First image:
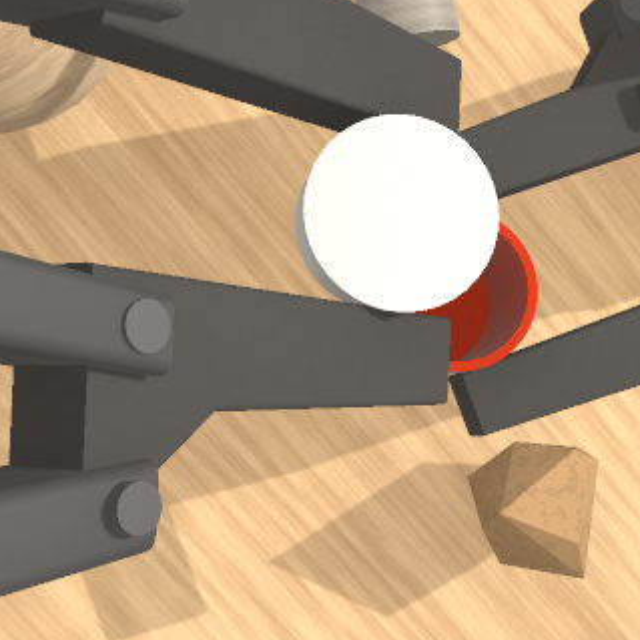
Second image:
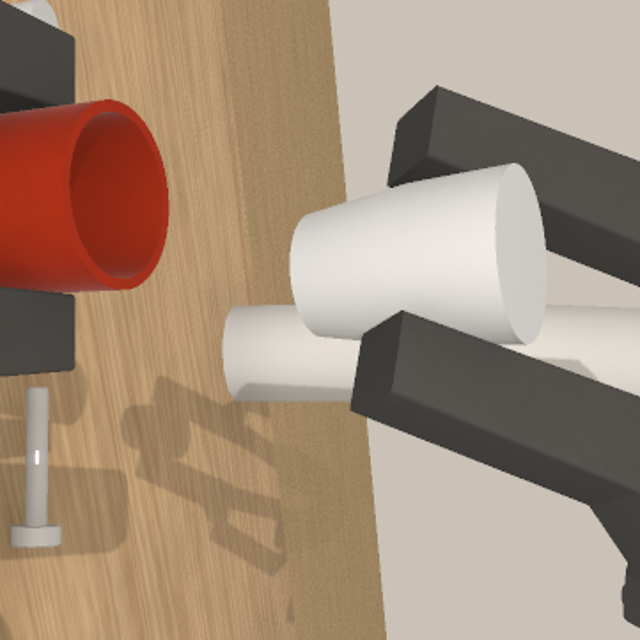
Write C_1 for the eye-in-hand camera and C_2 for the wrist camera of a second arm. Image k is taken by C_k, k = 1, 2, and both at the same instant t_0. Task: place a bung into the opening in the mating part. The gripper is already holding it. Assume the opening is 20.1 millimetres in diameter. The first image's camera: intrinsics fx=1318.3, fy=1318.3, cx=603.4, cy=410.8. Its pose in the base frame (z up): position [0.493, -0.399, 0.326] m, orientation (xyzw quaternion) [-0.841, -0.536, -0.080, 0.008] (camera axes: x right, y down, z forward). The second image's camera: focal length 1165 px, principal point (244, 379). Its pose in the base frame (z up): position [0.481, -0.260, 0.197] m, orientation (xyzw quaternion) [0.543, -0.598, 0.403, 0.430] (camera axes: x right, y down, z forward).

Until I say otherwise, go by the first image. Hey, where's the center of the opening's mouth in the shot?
(458, 289)

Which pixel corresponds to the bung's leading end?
(362, 236)

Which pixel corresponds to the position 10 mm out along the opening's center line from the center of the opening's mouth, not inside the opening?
(473, 282)

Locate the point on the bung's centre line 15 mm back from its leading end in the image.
(385, 223)

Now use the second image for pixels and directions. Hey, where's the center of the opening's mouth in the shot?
(119, 195)

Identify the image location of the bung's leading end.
(318, 275)

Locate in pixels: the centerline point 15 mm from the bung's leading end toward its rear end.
(433, 263)

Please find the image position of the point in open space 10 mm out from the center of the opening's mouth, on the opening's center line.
(190, 189)

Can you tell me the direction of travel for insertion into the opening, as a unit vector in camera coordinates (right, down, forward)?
[-0.88, 0.00, 0.47]

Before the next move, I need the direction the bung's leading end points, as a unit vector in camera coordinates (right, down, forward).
[-0.87, 0.05, 0.49]

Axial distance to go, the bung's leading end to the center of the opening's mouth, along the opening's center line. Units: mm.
20.4 mm

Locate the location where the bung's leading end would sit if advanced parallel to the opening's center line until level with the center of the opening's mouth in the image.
(176, 281)

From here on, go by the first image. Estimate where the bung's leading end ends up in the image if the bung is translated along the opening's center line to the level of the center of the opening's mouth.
(343, 256)

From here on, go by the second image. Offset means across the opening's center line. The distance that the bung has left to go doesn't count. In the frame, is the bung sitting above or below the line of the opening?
Below

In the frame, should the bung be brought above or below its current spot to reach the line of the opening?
Above

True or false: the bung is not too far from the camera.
False

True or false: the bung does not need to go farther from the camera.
True

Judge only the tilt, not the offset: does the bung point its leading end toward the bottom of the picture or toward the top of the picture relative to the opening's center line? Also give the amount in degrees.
Down, 3 degrees

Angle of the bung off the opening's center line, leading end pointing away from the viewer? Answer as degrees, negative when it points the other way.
+1

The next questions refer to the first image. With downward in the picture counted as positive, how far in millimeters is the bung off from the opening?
-4.1 mm

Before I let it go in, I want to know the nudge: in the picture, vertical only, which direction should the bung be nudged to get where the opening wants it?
Down

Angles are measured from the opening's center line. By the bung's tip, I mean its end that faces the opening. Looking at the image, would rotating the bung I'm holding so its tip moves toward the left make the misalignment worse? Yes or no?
Yes

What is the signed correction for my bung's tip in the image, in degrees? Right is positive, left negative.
2°
